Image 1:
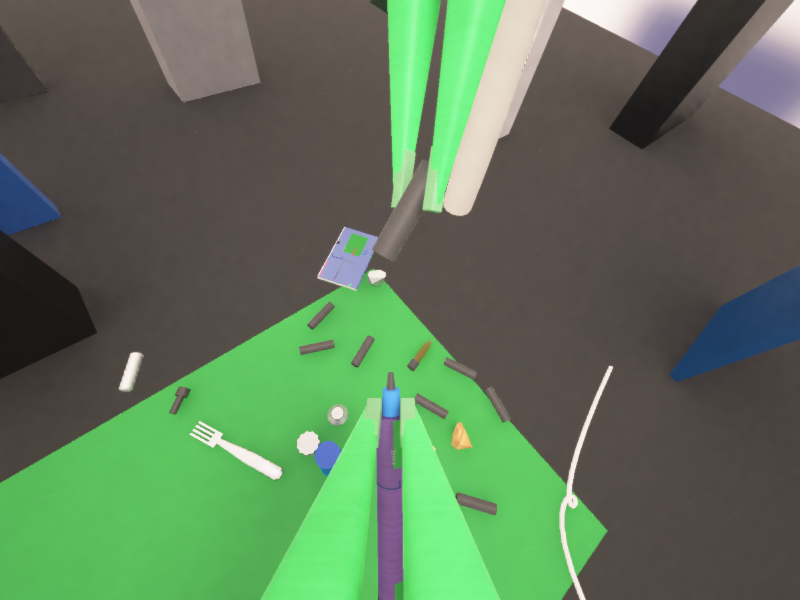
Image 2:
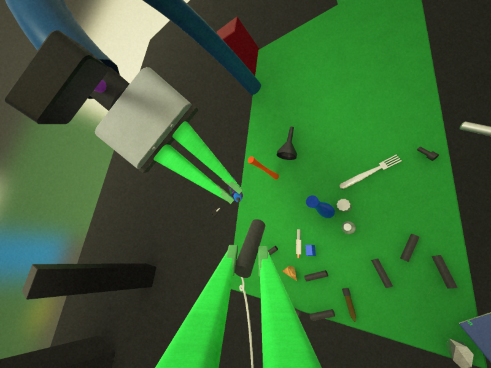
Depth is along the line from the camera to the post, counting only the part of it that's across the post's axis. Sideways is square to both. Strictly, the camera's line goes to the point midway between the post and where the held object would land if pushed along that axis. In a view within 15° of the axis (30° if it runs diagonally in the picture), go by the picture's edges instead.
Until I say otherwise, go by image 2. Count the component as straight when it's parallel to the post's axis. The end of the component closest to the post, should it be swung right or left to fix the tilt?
It should be swung left.
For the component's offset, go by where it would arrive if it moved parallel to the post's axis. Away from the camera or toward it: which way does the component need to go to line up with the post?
toward
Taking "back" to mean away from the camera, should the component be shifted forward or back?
forward
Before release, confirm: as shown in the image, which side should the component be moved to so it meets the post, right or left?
Left
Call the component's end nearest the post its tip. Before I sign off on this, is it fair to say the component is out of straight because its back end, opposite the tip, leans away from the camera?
Yes
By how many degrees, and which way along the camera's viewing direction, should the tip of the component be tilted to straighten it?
9° away from the camera
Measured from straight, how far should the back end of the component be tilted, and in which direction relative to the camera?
9°, toward the camera
